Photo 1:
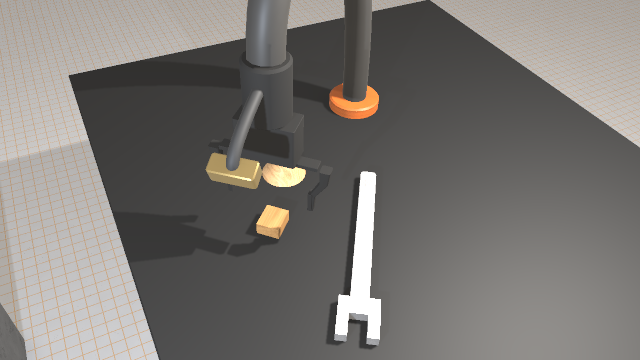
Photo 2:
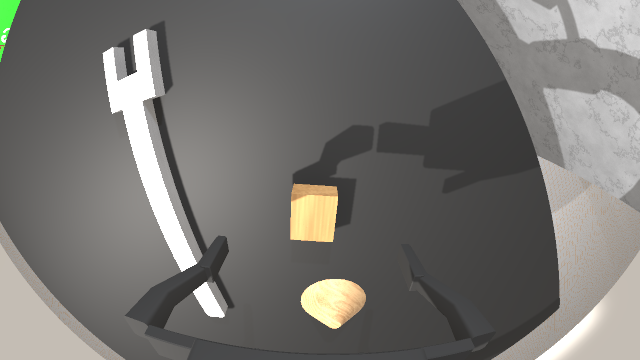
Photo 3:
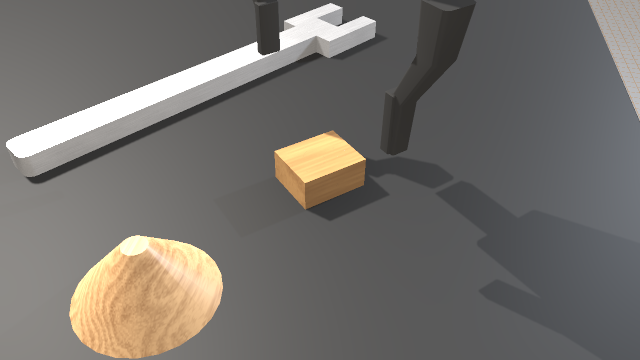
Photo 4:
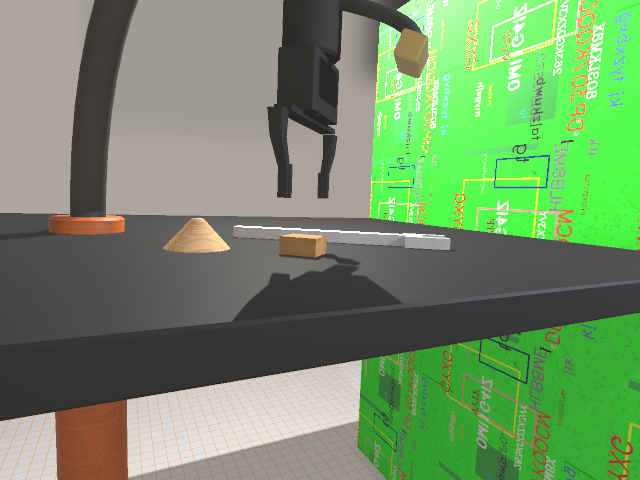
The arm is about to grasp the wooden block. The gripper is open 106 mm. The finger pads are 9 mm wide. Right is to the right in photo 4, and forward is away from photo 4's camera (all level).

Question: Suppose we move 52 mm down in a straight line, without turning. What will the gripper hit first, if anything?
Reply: Nothing
